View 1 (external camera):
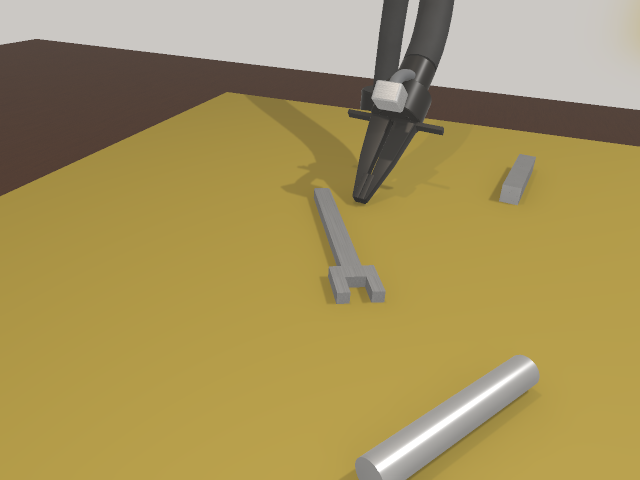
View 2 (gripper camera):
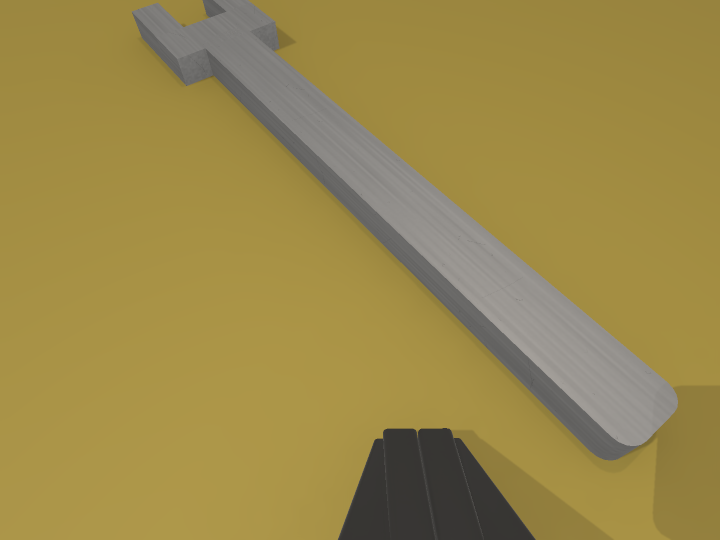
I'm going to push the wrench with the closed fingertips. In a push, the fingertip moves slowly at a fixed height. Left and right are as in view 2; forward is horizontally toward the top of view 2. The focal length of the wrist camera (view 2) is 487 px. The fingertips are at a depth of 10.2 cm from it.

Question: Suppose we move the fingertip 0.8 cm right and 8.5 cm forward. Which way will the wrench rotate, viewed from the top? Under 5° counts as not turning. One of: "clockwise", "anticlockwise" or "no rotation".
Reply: anticlockwise
